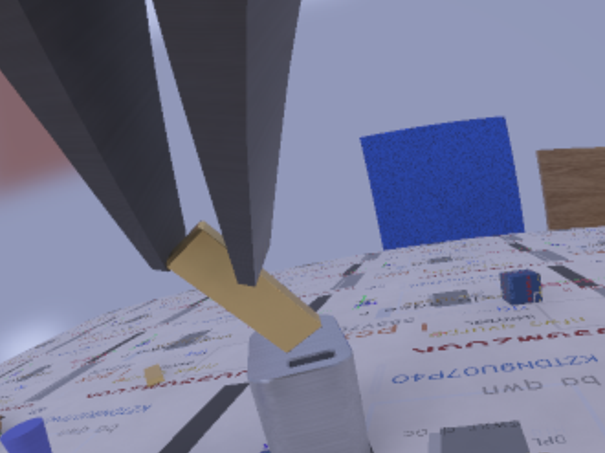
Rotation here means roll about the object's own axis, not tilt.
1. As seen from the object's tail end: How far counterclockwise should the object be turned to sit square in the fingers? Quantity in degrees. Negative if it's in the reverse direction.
-28
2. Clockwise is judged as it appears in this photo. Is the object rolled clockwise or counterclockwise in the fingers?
Counterclockwise
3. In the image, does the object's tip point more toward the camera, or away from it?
Away
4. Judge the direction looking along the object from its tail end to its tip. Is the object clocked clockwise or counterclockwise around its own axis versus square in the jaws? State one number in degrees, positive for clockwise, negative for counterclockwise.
-28
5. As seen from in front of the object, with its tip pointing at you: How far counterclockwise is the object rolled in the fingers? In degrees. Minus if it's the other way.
-28
